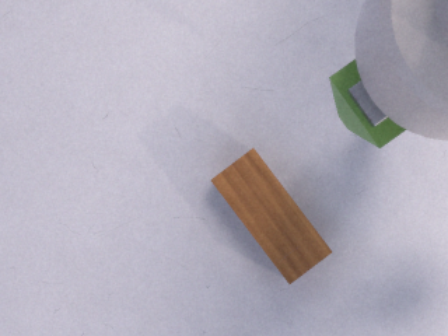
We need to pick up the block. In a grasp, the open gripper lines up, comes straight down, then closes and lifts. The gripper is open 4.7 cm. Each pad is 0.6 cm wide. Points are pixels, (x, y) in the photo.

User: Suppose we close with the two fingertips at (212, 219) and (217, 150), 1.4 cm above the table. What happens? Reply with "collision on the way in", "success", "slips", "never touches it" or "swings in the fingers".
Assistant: slips
